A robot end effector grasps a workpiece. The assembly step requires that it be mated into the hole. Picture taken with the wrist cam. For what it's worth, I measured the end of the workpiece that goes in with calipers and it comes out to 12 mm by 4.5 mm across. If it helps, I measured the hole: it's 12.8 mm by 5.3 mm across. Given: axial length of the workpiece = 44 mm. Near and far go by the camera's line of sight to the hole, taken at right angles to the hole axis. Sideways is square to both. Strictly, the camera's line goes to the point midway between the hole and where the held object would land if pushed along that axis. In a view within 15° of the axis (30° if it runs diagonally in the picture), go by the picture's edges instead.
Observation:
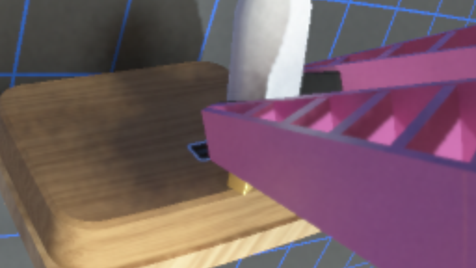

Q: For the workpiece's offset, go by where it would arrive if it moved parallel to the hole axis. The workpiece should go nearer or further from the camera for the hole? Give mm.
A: Further, 10.3 mm.
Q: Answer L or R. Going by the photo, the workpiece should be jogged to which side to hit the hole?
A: L
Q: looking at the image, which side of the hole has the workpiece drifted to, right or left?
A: right
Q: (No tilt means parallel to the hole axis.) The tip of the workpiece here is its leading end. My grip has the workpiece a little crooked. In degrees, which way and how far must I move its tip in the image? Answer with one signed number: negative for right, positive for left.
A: 6°
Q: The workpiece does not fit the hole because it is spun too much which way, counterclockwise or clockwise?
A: counterclockwise
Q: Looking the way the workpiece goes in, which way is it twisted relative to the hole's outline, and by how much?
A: Counterclockwise, 21°
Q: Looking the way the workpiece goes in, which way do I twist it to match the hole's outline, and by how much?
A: Clockwise, 21°
